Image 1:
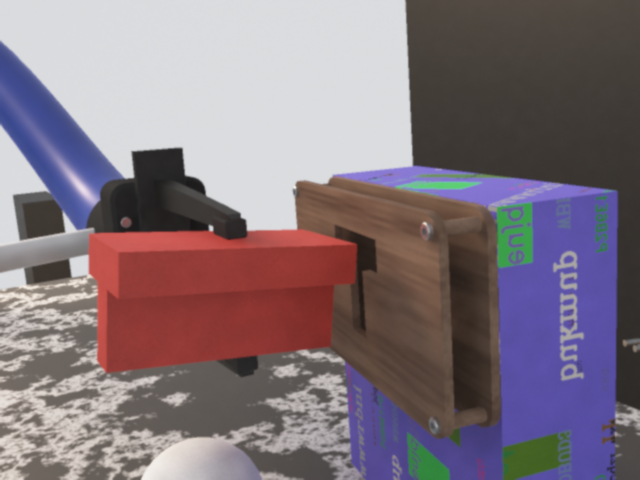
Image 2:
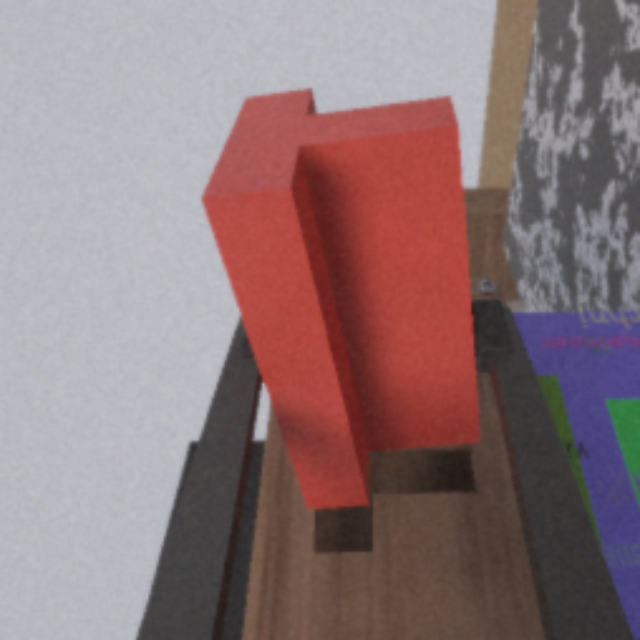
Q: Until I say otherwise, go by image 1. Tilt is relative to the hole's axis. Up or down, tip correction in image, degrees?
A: Up 5°
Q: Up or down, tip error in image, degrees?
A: Down 5°
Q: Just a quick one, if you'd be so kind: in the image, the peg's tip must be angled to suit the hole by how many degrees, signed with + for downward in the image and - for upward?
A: -5°
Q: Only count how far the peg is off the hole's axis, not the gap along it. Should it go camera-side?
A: No.
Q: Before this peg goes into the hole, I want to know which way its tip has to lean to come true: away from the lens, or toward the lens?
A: Toward the lens
